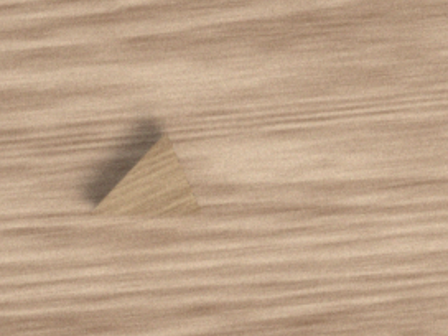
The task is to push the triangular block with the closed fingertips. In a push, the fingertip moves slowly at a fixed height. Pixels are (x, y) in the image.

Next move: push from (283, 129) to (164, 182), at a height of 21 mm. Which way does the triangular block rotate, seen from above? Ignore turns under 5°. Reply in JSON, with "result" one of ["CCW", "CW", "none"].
{"result": "none"}

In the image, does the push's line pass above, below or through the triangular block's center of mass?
Through it

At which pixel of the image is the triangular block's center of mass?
(153, 186)

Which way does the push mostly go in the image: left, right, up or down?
left
